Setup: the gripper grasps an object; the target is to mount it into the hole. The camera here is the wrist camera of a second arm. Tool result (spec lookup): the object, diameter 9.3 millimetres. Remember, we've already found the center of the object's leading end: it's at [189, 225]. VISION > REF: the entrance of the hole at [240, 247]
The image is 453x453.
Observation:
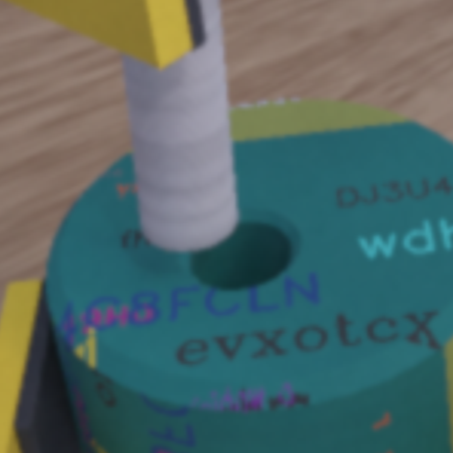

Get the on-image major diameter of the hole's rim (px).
105

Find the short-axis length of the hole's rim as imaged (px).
67

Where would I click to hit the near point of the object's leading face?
[193, 250]

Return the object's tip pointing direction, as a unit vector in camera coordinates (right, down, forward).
[0.04, 0.92, 0.38]

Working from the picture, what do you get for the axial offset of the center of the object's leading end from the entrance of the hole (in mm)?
7

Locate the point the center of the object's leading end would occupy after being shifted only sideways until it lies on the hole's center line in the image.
[232, 196]

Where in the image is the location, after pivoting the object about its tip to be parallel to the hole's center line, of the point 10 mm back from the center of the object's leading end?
[175, 141]

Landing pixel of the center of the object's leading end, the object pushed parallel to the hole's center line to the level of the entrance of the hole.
[198, 278]

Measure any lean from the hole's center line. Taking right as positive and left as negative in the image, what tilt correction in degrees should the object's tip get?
3.1°

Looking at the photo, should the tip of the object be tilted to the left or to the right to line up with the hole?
To the right.

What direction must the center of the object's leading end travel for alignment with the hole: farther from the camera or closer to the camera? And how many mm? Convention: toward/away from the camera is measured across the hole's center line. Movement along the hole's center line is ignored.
3 mm farther

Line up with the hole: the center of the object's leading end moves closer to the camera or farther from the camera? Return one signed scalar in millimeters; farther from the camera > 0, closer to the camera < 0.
+3
